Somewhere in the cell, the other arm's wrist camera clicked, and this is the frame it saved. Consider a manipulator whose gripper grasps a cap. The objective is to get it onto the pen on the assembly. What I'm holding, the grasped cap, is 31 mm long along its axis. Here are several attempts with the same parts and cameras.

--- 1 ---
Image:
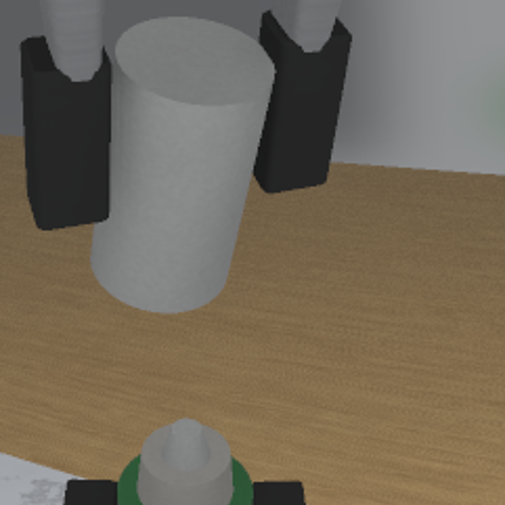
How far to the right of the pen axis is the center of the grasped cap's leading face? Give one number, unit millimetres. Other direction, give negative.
-4

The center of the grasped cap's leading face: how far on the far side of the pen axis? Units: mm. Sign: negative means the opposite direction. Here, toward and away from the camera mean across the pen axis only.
1

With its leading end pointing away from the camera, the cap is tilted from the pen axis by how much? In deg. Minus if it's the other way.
7.8
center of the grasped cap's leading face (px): (159, 264)

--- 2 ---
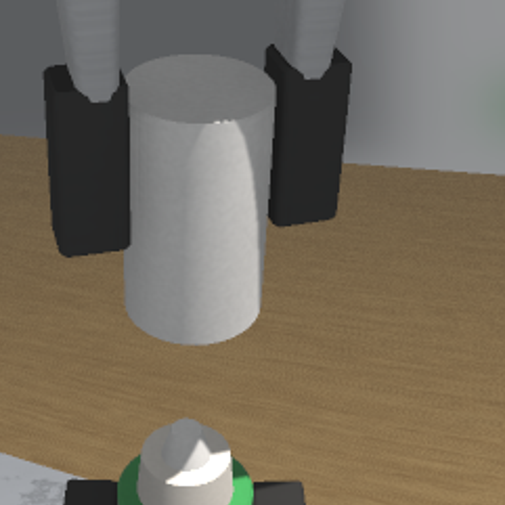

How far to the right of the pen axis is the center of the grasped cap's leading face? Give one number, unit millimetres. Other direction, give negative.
0

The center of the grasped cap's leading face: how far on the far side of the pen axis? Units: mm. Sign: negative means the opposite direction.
0

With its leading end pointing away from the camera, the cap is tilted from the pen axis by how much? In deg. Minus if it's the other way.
0.5
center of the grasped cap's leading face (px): (192, 302)
